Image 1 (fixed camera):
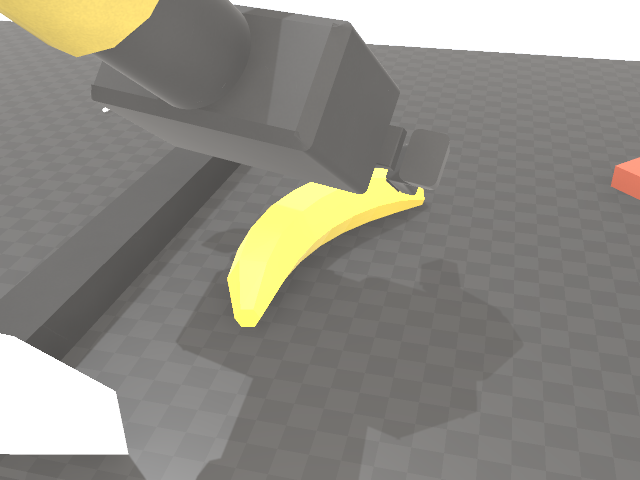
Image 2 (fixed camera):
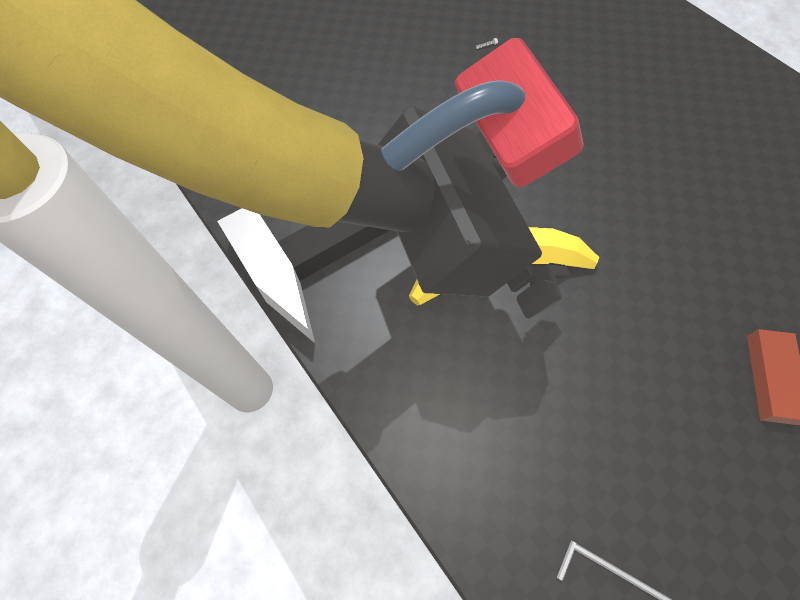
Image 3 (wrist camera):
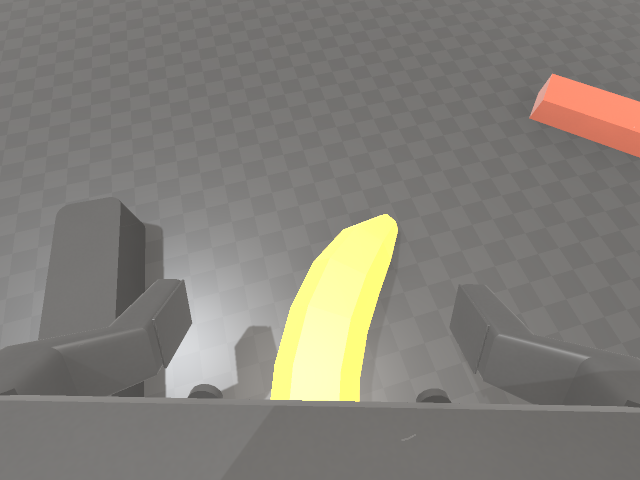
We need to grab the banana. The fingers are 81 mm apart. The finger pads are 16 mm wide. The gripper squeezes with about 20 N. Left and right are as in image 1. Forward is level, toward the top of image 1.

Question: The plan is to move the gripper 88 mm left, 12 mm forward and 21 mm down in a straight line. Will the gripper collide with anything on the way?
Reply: Yes.
